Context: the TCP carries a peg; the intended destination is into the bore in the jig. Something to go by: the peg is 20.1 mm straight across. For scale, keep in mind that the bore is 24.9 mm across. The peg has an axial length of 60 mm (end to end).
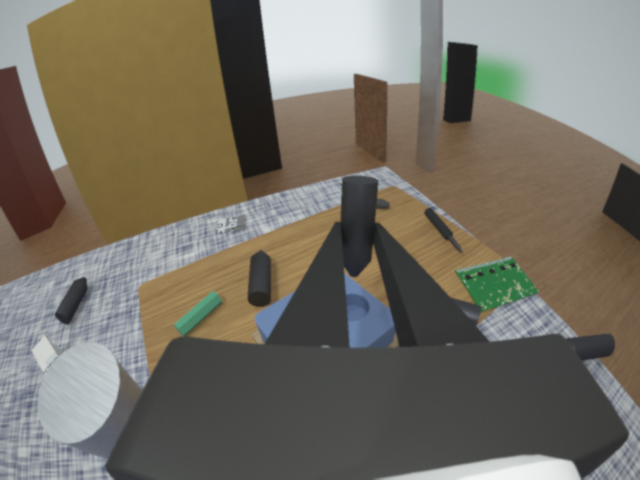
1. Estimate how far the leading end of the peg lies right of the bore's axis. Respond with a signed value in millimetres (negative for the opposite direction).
1
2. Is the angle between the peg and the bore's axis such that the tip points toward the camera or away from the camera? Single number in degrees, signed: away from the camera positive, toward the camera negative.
-14
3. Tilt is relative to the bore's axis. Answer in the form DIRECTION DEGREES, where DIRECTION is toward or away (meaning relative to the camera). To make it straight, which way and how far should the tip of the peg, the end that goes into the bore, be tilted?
away 14
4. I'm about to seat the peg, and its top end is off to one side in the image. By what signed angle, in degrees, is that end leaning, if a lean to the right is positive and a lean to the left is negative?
4°
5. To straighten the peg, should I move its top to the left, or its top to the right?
Top to the left
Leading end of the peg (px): (353, 275)
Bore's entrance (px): (351, 307)
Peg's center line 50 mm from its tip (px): (359, 197)
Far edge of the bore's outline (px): (351, 293)
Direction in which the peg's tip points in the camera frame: [-0.01, 0.91, 0.42]
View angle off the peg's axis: 59°
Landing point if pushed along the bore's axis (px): (353, 307)
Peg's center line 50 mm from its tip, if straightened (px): (353, 207)
